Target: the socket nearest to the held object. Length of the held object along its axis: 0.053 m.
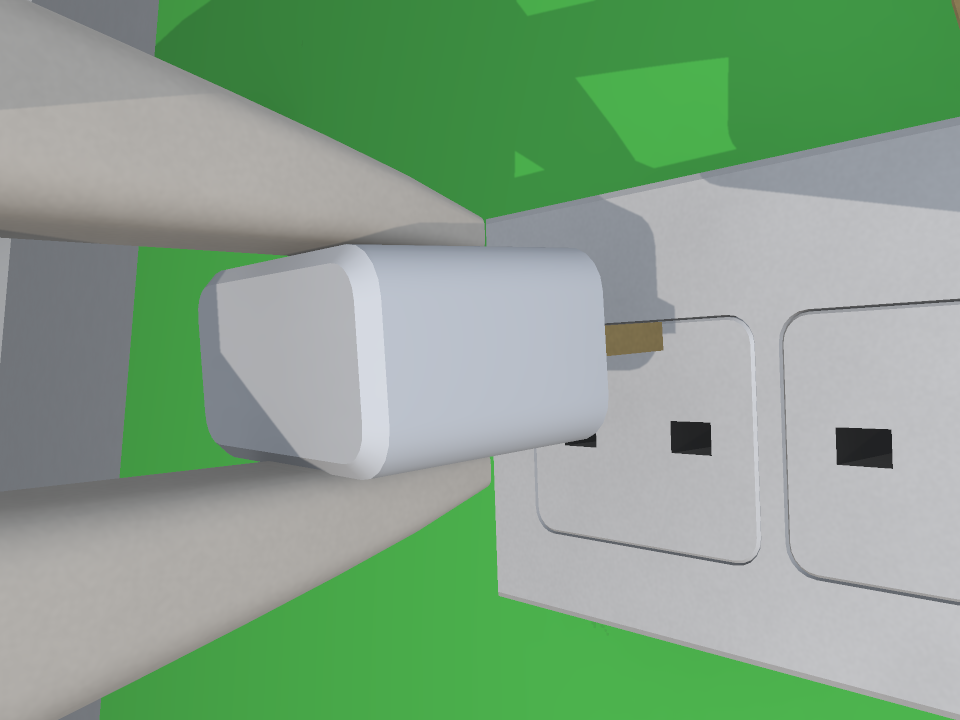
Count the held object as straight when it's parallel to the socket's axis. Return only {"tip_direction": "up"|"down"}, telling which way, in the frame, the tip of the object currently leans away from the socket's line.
{"tip_direction": "up"}

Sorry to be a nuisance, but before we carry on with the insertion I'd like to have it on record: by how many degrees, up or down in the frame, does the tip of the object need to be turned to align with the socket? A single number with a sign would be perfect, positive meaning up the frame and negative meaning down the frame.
-3°

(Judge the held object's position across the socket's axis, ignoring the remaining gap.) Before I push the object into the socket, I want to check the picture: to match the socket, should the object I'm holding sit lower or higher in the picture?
lower

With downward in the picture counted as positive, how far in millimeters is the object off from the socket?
-15.2 mm
